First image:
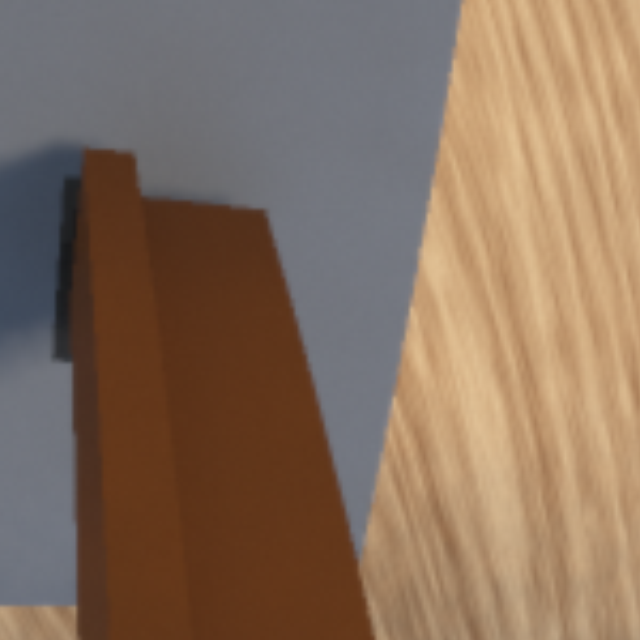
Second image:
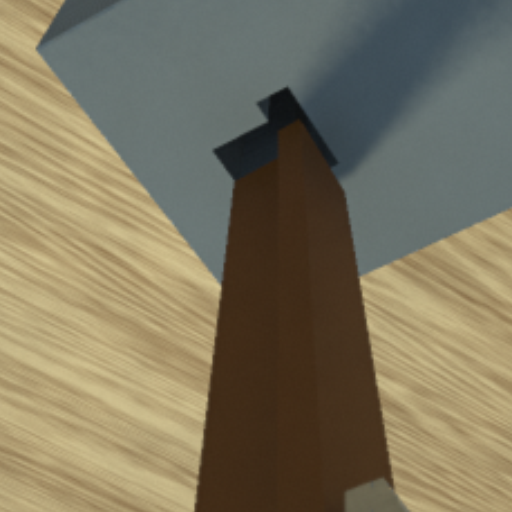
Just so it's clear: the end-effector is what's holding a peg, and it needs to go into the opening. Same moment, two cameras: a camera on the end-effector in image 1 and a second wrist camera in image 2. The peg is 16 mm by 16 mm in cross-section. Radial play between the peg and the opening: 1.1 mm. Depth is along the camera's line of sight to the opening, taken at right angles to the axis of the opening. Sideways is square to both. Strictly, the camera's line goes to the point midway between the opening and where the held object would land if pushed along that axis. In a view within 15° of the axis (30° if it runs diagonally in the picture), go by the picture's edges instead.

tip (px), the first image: x=168, y=236
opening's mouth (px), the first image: x=158, y=275
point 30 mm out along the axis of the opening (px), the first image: x=227, y=403
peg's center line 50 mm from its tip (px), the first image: x=216, y=574
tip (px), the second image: x=283, y=177
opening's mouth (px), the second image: x=269, y=148
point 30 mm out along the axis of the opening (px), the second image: x=265, y=258
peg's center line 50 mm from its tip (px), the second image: x=285, y=348
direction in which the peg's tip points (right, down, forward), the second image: [-0.01, -0.27, 0.96]
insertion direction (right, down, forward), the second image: [0.00, -0.43, 0.90]
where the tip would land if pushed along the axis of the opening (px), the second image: x=283, y=167
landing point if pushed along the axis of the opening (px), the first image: x=162, y=226
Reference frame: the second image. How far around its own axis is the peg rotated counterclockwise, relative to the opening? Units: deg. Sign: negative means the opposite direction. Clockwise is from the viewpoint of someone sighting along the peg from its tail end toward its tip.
0
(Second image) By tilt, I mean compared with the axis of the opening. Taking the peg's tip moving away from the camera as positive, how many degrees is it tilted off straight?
10°
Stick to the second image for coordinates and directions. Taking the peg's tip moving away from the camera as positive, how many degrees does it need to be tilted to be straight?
-10°
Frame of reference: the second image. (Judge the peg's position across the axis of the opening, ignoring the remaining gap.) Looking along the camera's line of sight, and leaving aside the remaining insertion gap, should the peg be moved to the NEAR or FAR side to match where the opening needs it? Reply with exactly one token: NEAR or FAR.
NEAR
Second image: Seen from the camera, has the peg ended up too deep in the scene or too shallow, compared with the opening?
Too deep
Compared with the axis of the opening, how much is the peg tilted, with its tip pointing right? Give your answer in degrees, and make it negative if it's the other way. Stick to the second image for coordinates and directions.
0
